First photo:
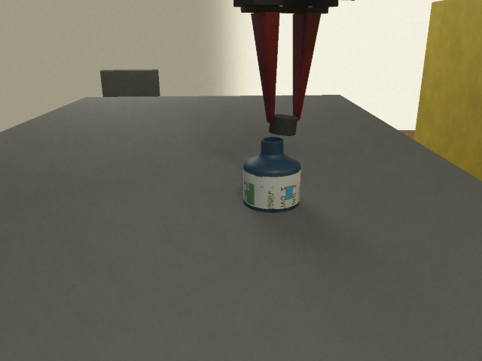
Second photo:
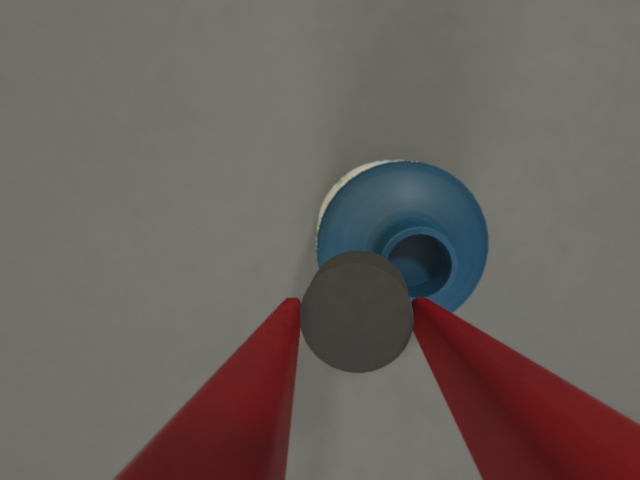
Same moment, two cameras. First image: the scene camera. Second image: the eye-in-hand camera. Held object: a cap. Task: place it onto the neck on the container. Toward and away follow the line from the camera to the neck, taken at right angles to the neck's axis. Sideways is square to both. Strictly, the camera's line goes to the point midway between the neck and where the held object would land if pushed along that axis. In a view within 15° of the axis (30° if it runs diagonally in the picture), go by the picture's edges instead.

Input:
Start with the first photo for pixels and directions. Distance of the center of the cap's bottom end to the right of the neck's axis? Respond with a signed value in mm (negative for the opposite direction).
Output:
10.1
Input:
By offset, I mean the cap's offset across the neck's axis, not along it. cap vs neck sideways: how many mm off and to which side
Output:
10.1 mm, right
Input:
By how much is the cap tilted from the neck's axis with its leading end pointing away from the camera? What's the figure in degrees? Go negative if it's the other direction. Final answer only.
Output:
-3
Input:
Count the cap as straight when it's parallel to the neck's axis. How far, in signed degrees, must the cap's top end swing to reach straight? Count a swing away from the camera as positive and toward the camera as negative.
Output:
-3°
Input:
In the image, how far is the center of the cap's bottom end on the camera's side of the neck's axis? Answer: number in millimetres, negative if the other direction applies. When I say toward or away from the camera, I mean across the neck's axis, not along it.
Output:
-17.7
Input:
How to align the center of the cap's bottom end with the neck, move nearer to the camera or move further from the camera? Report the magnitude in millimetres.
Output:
nearer, 17.7 mm
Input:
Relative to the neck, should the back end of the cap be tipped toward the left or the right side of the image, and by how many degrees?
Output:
Toward the left side, 6 degrees
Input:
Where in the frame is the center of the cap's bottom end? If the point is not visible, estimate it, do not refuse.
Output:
x=282, y=133
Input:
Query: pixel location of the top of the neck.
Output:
x=272, y=139
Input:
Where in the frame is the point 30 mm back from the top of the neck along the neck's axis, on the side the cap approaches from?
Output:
x=272, y=111
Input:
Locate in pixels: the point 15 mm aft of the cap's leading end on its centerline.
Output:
x=283, y=119
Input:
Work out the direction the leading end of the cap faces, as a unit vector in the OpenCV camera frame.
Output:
[-0.10, 0.95, 0.28]
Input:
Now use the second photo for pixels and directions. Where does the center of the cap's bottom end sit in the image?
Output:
x=358, y=298
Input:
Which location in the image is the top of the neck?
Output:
x=419, y=266
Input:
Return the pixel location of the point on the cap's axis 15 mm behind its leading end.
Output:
x=356, y=314
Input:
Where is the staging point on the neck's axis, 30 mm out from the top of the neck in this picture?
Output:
x=446, y=295
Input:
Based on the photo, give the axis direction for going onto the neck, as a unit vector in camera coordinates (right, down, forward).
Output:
[0.00, -0.17, 0.99]
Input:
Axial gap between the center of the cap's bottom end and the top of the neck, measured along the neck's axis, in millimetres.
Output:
2.8 mm
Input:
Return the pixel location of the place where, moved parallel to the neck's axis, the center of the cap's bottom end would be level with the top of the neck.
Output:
x=357, y=296
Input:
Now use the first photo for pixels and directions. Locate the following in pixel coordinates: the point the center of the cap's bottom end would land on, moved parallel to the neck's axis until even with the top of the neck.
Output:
x=281, y=135
